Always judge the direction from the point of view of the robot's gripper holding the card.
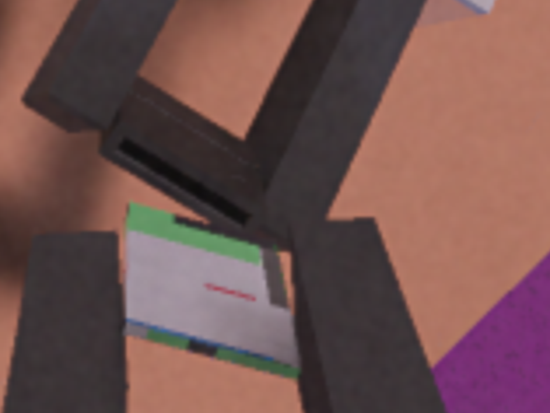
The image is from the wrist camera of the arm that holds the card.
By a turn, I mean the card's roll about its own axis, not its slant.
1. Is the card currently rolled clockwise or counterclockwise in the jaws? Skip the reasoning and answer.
Clockwise
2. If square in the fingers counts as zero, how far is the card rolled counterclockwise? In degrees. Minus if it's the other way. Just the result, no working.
-20
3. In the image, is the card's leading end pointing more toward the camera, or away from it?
Away
